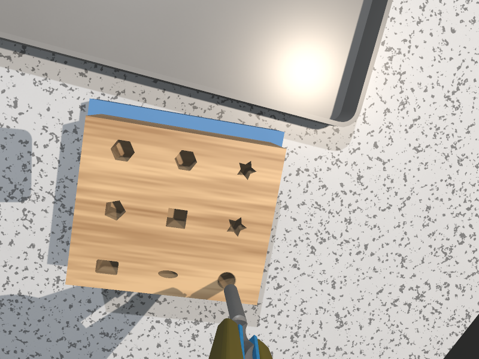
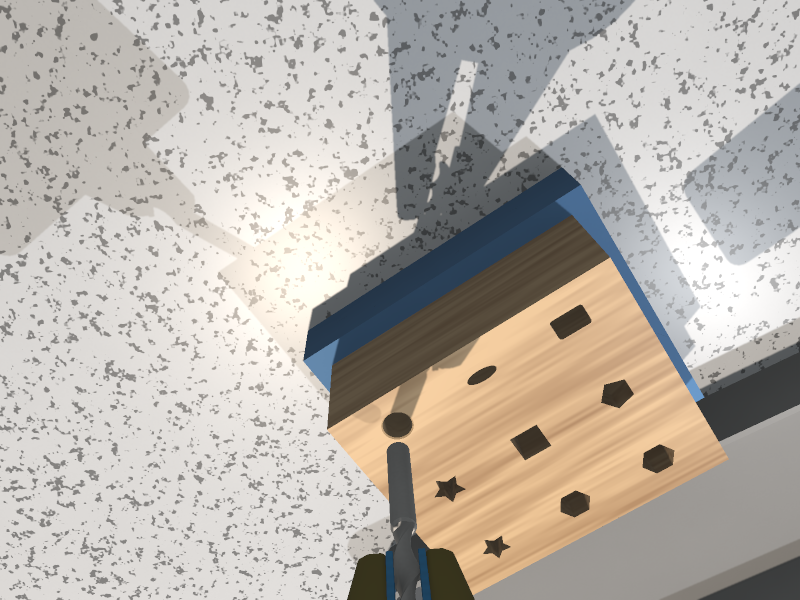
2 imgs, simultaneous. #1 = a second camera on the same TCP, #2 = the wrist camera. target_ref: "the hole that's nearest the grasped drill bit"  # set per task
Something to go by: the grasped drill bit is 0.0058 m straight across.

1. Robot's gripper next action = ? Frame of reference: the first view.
It's lined up and straight, so push it straight in.
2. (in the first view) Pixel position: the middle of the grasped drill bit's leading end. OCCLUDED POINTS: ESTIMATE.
(230, 290)
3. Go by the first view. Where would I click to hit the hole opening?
(226, 281)
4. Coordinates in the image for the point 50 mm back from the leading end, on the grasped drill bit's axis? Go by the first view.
(247, 355)
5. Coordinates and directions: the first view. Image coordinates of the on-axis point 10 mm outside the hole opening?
(228, 290)
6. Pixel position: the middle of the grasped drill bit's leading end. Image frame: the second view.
(398, 450)
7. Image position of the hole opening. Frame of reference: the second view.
(397, 425)
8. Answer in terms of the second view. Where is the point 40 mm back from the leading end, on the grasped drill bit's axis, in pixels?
(406, 566)
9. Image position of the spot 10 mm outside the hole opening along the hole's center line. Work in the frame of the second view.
(399, 447)
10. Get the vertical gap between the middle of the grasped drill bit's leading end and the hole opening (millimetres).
10.3 mm
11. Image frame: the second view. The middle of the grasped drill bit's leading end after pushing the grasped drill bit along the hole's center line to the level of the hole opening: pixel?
(396, 427)
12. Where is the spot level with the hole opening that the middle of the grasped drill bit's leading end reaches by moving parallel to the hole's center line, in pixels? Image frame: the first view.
(228, 280)
